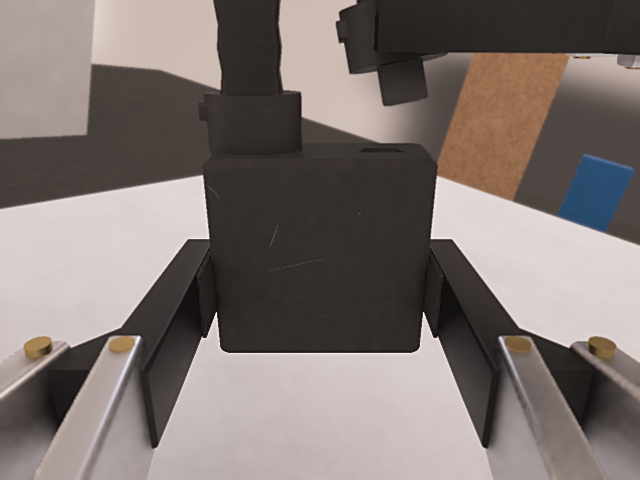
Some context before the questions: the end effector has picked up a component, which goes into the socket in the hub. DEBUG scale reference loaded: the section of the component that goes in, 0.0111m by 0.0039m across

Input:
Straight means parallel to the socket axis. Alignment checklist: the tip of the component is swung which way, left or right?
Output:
right

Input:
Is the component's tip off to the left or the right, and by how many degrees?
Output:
The right, 12.9°

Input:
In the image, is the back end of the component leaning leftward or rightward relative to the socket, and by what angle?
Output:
Leftward, 12.9°

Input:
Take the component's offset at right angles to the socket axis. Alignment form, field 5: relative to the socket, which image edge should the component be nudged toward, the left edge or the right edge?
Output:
Left edge

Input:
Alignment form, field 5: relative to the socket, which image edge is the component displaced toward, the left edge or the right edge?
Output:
Right edge

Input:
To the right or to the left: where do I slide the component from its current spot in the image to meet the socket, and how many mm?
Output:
To the left, 5.2 mm

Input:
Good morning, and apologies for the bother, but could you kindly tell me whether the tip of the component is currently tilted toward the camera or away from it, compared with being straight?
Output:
Toward

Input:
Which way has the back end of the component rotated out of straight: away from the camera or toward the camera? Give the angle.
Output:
Away from the camera, 14.8°
